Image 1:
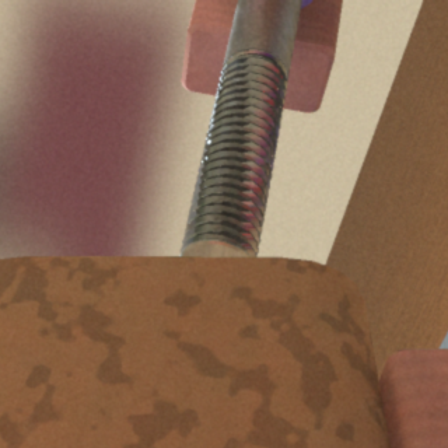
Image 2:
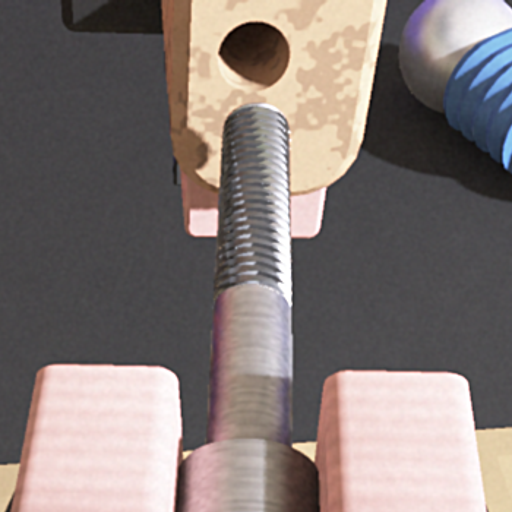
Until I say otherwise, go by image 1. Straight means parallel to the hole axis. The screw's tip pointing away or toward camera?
away

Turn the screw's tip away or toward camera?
toward

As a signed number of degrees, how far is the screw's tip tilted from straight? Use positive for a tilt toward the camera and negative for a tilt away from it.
-5°

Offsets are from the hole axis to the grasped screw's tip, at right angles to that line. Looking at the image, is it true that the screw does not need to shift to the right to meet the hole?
Yes

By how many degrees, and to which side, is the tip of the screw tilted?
11° to the left

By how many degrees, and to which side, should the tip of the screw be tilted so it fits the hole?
11° to the right

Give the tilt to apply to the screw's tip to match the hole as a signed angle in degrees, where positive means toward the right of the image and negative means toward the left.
+11°
